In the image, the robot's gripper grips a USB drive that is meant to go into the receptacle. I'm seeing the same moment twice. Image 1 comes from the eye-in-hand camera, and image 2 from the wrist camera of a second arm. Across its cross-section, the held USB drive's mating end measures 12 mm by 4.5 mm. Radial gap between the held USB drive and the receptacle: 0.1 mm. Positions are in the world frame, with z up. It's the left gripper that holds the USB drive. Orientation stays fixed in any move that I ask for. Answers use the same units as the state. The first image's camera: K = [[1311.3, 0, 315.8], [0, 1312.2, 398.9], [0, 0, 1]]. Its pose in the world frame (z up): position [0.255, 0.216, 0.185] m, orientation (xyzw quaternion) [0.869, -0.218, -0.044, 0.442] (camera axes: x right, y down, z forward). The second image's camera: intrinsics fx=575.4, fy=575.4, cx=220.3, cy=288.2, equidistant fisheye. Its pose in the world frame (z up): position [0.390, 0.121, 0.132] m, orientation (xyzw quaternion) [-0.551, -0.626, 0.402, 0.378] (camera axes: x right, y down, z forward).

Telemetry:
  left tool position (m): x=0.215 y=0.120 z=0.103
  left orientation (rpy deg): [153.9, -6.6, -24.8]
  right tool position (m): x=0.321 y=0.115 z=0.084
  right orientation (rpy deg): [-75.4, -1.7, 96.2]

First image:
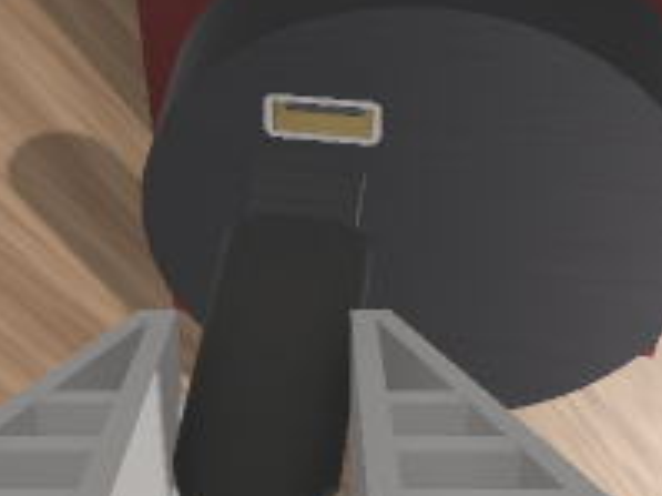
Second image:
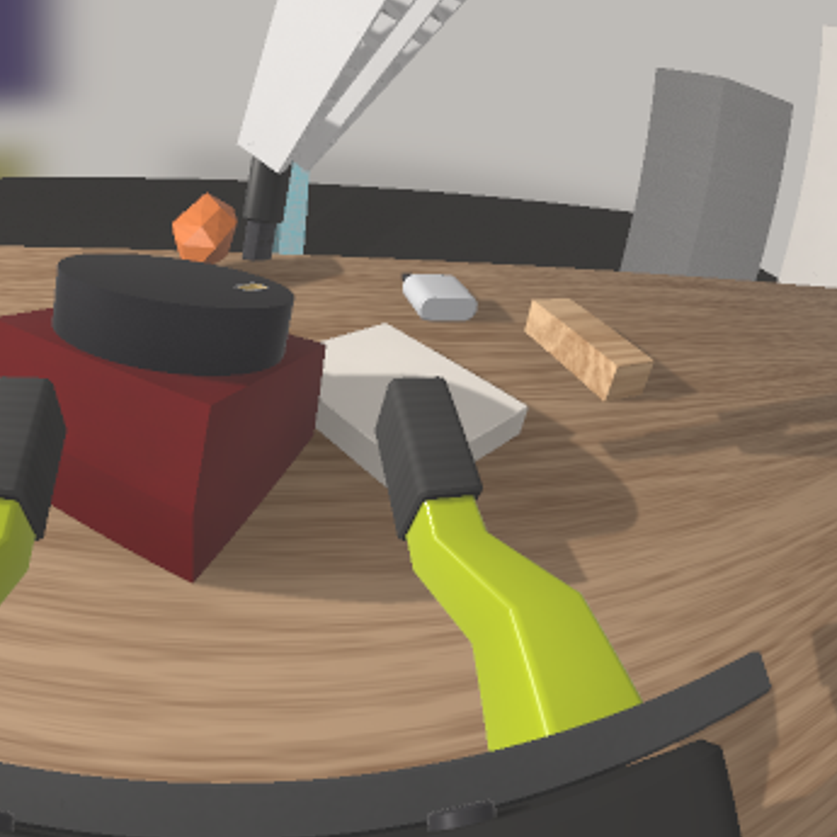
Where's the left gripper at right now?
x=0.215 y=0.120 z=0.103
